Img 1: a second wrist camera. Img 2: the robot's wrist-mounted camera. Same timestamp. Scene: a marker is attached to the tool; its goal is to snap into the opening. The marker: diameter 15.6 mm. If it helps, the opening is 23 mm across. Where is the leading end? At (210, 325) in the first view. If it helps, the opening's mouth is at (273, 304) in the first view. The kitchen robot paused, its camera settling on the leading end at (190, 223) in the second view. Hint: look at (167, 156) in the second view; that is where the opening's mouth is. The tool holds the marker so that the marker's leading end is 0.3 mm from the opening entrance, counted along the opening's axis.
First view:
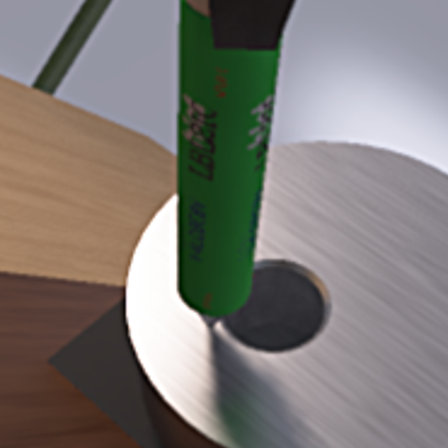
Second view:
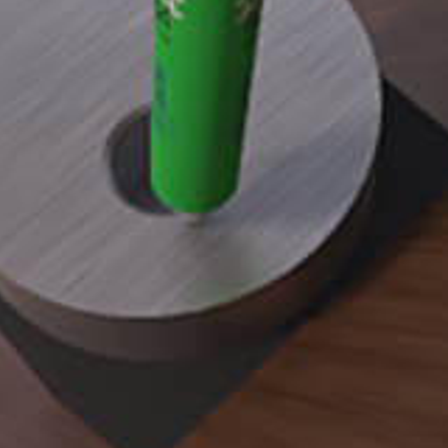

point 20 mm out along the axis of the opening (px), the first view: (274, 248)
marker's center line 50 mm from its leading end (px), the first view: (219, 197)
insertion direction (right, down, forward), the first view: [0.03, 0.66, 0.75]
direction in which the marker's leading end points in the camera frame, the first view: [-0.04, 0.56, 0.82]
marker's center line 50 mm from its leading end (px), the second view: (202, 76)
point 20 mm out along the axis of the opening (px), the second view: (156, 107)
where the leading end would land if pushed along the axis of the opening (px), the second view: (191, 224)
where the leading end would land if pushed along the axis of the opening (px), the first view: (210, 326)
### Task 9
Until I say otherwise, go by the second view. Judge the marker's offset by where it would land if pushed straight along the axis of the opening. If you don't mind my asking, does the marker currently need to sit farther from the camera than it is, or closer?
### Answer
farther
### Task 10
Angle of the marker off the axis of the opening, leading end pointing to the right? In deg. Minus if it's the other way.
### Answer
-8
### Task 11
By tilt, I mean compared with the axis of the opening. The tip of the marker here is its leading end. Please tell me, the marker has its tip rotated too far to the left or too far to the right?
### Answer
Too far to the left.
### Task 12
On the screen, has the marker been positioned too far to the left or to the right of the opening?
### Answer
It has been positioned too far to the right.
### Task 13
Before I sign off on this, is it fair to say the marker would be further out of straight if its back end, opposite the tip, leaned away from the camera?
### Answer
Yes
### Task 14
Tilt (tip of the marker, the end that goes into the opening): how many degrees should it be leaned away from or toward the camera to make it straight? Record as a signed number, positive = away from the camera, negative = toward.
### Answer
2°
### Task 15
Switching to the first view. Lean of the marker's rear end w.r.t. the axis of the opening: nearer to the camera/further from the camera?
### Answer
nearer
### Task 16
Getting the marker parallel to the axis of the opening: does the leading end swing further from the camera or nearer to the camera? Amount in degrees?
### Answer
nearer, 7°
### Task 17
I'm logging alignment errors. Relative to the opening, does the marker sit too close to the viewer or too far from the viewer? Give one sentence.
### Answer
It sits too close to the viewer.
